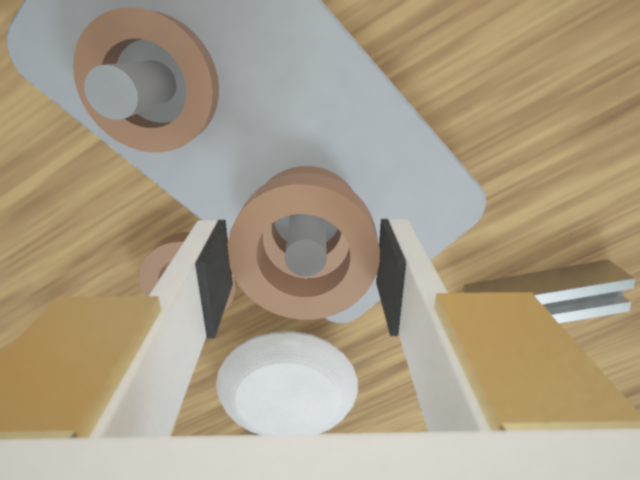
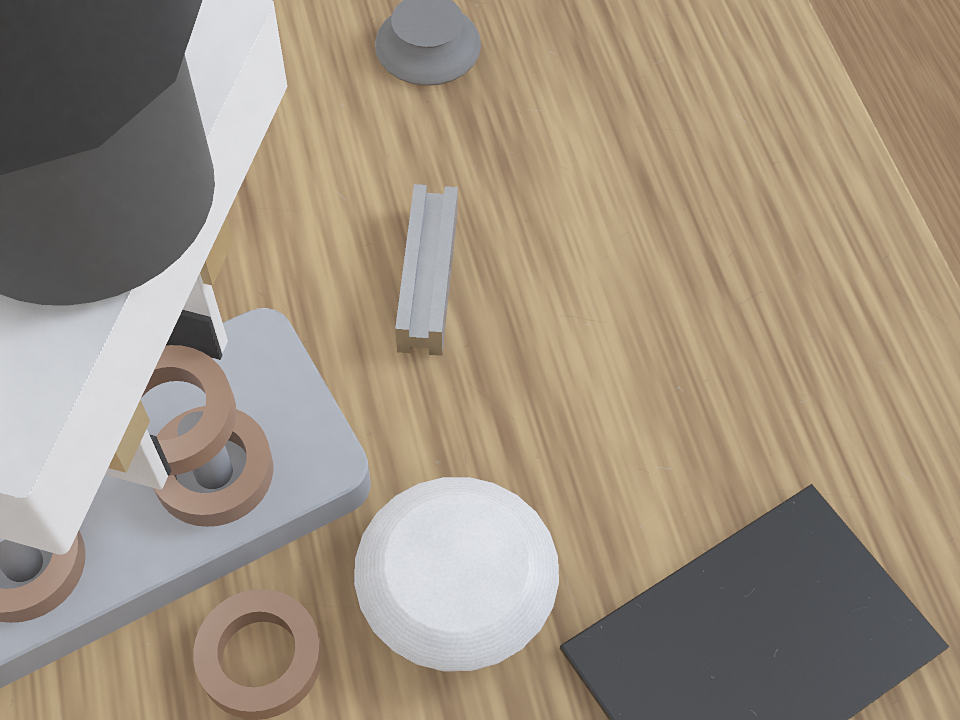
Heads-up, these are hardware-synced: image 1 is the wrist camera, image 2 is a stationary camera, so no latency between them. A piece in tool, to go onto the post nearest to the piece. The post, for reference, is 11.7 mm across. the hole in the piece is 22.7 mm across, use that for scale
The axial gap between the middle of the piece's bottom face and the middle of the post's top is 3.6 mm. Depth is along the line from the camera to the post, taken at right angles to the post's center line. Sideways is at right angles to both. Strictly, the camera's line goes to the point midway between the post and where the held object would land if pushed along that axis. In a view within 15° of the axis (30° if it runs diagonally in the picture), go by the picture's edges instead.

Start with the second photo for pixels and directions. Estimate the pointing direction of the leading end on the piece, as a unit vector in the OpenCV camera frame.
[0.00, 0.45, 0.89]
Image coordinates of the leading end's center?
(172, 416)
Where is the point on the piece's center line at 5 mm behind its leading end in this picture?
(168, 409)
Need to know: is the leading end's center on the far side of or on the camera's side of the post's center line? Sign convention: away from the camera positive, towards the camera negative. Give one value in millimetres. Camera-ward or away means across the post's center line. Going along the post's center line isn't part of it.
5
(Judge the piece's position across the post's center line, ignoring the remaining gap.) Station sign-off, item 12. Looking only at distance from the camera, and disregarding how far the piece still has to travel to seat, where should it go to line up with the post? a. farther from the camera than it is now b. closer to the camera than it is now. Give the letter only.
b
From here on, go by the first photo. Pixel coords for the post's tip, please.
(305, 258)
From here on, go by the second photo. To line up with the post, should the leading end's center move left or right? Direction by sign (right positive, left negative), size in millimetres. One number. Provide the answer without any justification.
5
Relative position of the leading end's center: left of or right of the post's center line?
left
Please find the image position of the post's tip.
(197, 429)
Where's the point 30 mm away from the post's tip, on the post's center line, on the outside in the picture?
(178, 378)
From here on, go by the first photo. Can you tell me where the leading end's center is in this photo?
(306, 241)
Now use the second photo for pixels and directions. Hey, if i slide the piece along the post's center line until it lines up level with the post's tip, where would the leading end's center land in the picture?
(174, 422)
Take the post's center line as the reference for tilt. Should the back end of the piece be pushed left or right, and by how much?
Right, 2°
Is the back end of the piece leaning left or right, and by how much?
Left, 2°
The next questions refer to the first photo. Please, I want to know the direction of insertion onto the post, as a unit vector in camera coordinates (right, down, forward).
[-0.02, -0.44, 0.90]
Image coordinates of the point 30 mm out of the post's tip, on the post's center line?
(303, 326)
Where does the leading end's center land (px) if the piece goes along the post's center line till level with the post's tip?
(306, 235)
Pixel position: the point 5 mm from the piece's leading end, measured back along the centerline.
(304, 249)
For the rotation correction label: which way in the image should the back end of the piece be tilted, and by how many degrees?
Right, 3°
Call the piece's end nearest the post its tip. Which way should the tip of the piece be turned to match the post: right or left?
Left
